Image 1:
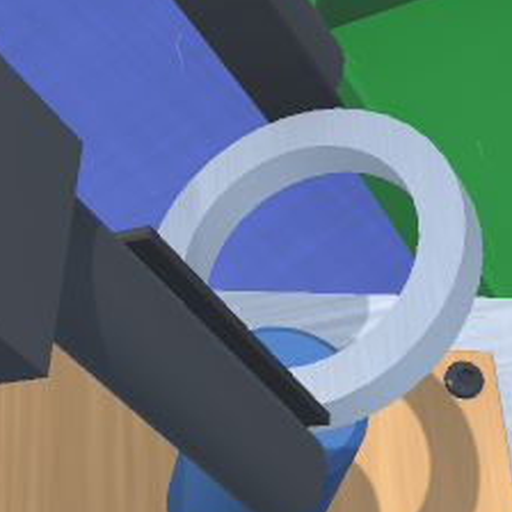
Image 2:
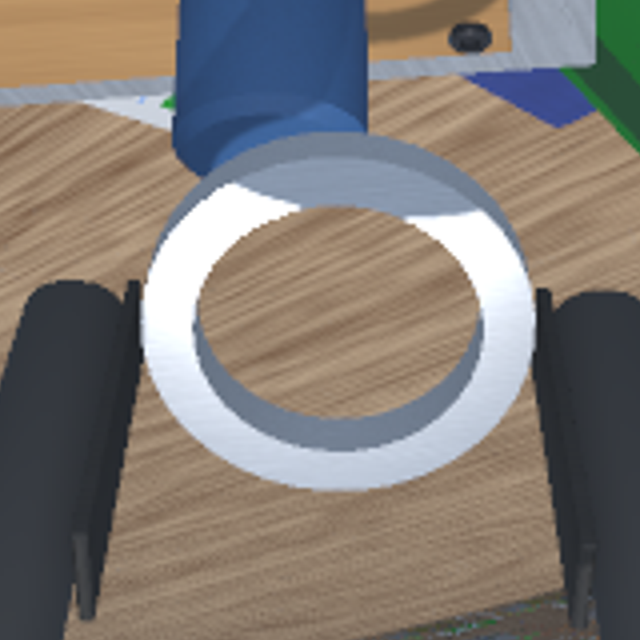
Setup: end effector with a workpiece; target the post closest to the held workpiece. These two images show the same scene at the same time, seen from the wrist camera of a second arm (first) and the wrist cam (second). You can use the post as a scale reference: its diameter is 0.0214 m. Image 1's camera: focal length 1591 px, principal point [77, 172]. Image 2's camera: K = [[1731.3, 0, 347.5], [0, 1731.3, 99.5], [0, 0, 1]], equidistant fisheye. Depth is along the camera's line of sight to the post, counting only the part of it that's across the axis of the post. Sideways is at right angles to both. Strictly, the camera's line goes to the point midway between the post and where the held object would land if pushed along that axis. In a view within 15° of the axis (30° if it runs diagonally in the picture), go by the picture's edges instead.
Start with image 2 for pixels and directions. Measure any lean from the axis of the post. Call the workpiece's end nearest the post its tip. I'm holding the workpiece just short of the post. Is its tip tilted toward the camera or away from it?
Away from the camera.
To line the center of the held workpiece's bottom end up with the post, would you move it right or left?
Left
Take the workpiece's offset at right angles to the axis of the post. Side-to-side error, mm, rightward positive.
7 mm
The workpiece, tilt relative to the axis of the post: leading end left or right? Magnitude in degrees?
Right, 1°
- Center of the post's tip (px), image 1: [285, 397]
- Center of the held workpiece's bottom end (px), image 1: [317, 278]
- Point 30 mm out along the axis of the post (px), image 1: [333, 276]
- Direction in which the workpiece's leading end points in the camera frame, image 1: [0.50, 0.52, 0.69]
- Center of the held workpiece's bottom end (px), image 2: [338, 303]
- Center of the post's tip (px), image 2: [270, 157]
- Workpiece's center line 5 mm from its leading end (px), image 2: [338, 328]
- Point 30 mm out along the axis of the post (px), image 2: [266, 418]
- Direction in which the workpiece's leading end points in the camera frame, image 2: [0.00, -0.41, 0.91]
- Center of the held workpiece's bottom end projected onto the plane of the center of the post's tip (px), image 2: [337, 159]
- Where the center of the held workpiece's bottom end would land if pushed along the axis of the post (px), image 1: [291, 345]
